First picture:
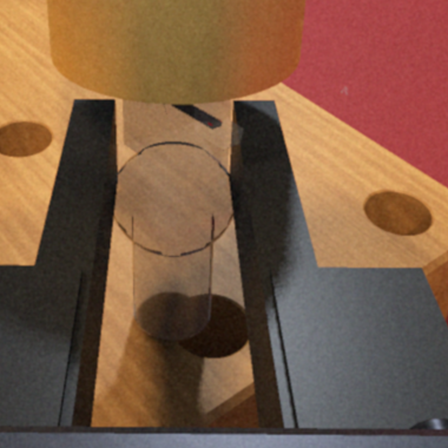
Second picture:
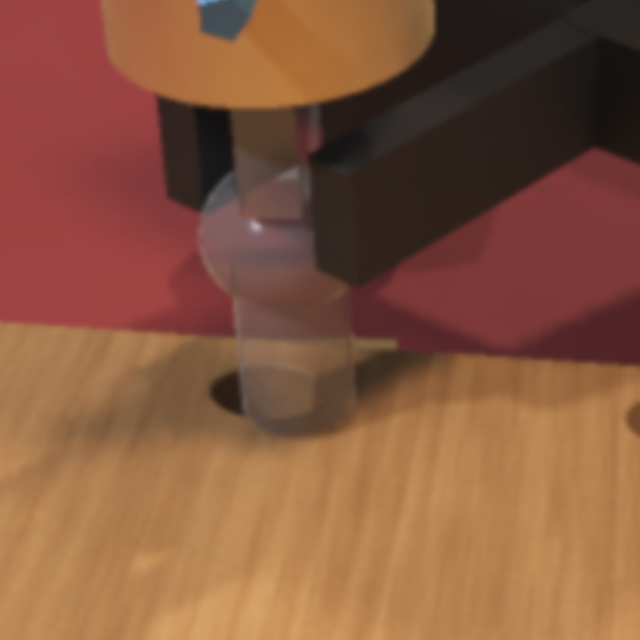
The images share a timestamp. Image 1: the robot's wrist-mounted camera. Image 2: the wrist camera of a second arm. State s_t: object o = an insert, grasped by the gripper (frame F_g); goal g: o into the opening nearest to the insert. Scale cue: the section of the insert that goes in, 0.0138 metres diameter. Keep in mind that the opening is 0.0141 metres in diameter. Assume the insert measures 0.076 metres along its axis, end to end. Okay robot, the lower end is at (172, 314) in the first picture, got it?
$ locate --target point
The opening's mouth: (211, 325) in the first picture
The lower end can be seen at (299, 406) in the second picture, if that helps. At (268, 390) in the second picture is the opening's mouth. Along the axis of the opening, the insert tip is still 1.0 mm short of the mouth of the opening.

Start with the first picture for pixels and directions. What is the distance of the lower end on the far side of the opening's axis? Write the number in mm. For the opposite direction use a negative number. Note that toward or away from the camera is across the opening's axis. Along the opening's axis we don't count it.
0.8
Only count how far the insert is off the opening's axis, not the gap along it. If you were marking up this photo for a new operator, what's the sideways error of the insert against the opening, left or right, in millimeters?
Left, 7.1 mm
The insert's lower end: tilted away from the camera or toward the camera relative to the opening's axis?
toward
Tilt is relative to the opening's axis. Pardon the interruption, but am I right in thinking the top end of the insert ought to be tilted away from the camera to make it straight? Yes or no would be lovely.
No
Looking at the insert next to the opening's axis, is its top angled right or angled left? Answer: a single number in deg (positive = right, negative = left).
-2
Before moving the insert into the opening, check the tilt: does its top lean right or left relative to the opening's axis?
left
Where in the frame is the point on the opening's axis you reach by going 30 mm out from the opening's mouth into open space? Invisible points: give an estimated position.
(223, 197)
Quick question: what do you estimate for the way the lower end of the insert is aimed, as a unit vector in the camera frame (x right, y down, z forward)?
[0.00, 0.87, 0.49]
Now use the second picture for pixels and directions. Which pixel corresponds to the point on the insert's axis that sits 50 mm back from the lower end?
(271, 39)
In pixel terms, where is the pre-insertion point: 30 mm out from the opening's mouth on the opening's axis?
(269, 169)
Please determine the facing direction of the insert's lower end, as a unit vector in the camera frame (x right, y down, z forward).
[0.03, 0.84, 0.53]
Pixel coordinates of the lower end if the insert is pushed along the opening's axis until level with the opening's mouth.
(299, 413)
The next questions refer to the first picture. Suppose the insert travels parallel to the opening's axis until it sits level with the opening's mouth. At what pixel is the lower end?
(171, 318)
